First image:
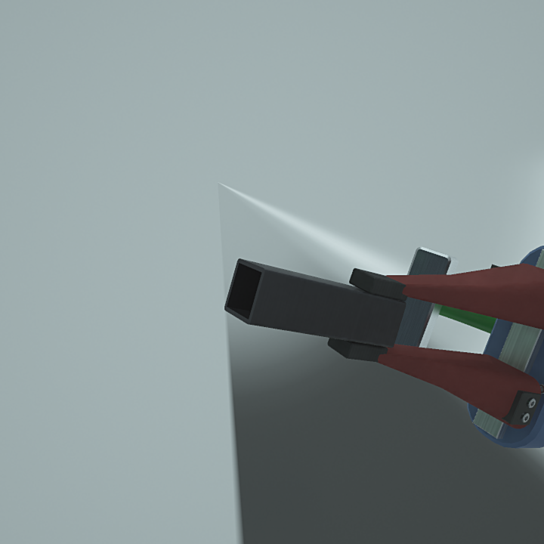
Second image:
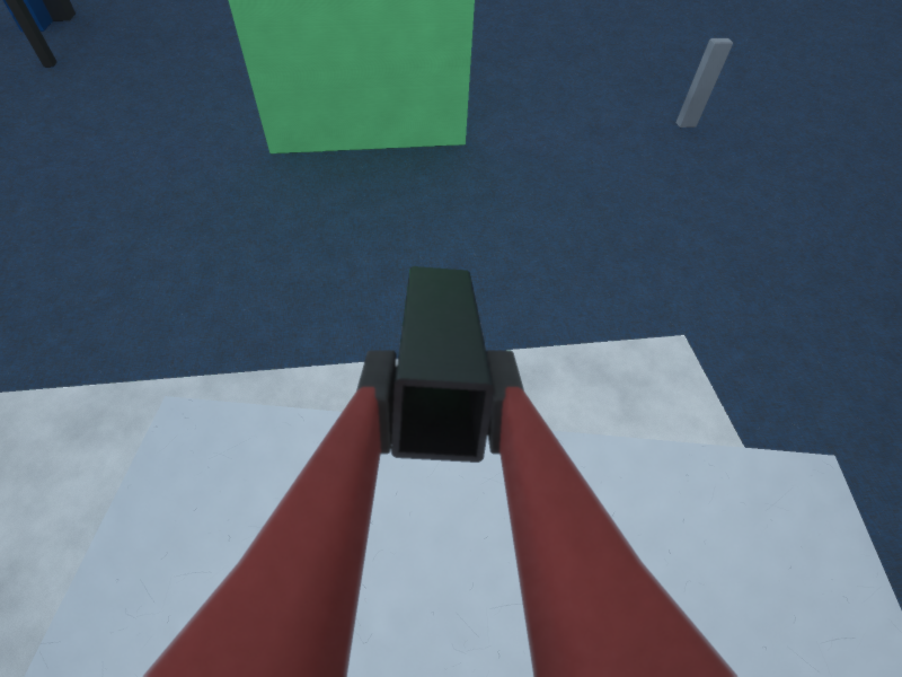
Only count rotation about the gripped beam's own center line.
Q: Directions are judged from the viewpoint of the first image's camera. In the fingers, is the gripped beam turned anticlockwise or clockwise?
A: anticlockwise

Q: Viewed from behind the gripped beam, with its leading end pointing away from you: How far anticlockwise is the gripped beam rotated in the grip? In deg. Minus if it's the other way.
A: -4.8
